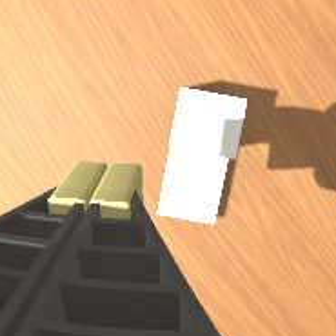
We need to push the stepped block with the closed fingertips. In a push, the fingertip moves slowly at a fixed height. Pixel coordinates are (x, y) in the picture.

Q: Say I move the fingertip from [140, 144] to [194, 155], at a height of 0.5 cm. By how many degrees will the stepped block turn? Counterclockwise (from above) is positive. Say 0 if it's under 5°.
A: 26
